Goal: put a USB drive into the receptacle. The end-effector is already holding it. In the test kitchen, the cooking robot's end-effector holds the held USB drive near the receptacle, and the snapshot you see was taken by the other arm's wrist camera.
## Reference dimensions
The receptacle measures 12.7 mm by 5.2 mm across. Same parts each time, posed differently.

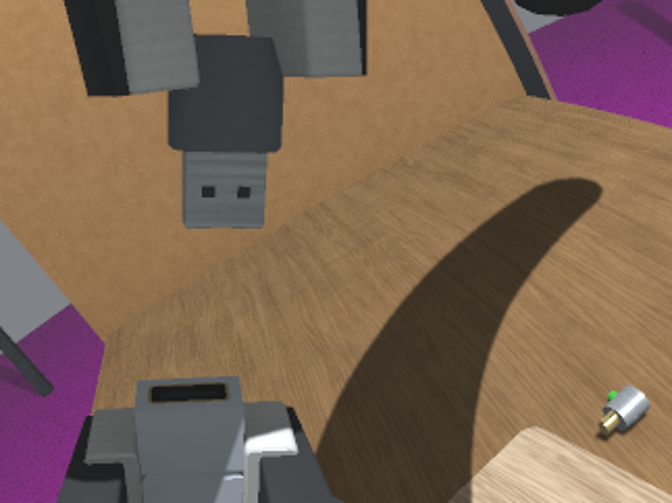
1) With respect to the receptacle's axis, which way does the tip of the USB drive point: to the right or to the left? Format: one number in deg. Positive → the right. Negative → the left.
-3.9

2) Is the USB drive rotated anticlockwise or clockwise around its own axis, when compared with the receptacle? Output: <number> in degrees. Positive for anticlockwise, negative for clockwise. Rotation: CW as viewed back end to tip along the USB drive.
6.0

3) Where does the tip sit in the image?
[222, 224]

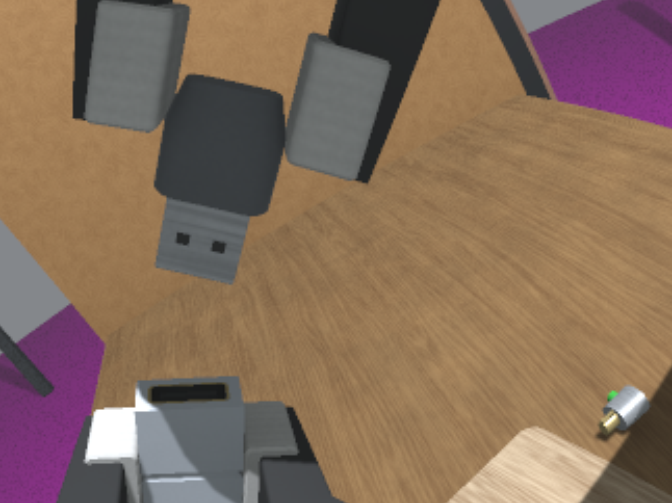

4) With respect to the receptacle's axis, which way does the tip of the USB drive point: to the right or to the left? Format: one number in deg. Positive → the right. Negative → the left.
-13.2

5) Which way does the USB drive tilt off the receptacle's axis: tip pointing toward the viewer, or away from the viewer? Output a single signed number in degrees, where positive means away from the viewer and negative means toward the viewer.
7.9

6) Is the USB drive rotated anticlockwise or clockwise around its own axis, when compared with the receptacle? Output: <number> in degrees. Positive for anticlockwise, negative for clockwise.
-8.5

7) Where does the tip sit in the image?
[195, 270]

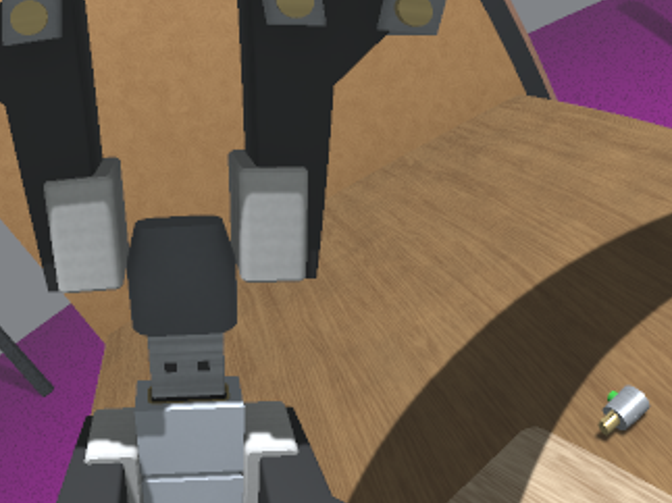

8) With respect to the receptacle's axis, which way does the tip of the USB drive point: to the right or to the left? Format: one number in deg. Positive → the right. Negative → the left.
0.0

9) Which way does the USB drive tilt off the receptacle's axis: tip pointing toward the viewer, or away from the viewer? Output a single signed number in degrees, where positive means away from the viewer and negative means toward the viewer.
0.0

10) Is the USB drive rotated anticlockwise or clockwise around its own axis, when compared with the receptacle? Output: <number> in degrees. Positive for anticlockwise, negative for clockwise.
0.0

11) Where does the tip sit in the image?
[188, 390]

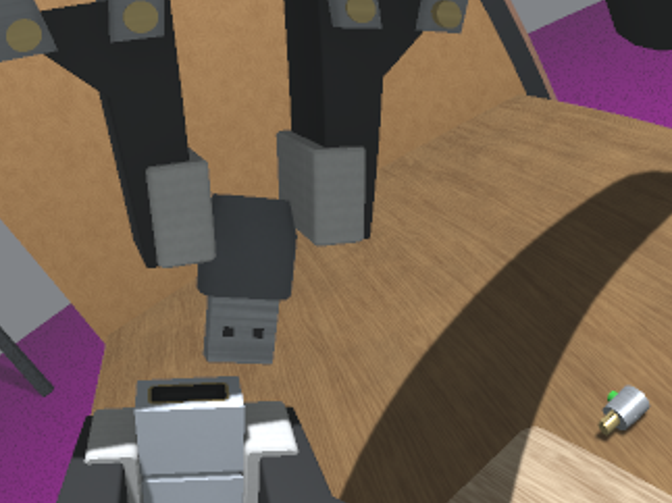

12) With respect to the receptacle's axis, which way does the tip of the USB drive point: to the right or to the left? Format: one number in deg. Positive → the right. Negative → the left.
-6.2

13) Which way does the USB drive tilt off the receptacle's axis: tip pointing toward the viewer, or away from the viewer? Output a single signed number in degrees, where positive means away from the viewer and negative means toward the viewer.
-11.3

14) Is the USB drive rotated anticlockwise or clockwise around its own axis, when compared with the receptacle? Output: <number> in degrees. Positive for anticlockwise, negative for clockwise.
6.4

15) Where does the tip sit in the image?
[237, 360]

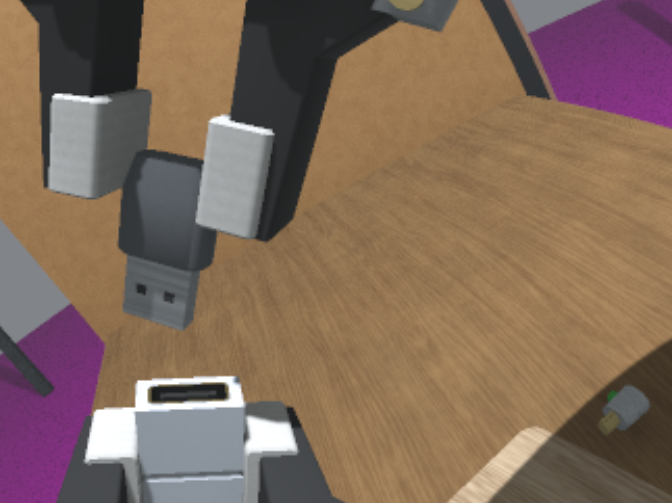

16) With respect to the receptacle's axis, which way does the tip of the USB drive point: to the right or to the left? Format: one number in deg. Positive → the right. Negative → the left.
-9.7

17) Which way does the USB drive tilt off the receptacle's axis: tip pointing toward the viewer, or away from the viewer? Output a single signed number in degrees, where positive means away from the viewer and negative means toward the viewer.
5.1

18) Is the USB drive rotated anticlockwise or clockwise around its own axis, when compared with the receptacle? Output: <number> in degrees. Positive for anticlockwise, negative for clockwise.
-25.3

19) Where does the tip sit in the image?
[157, 317]
